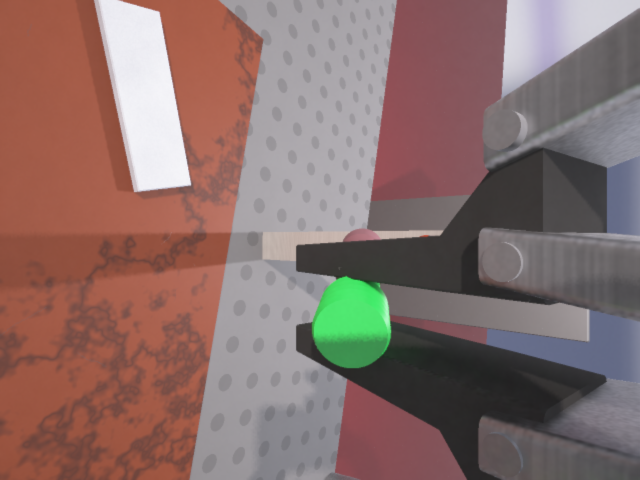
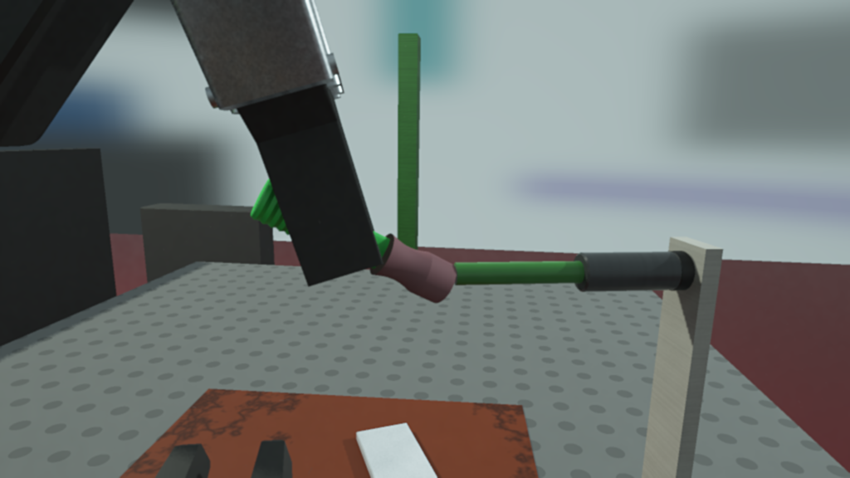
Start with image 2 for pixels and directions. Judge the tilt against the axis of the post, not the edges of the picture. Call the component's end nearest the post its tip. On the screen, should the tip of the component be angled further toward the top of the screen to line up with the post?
Yes
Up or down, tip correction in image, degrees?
Up 24°
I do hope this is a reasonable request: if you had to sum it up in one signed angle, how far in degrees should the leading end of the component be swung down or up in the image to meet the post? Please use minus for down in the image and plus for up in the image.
+24°
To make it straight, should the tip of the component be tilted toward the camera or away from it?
The tip should be tilted 22° toward the camera.
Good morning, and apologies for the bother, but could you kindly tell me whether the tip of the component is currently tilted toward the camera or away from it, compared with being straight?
Away
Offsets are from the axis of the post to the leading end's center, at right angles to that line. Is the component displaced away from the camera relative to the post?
Yes
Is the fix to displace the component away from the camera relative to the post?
No
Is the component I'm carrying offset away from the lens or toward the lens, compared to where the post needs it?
It's offset away from the lens.
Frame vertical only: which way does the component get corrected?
Toward the top
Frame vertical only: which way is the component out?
Toward the bottom
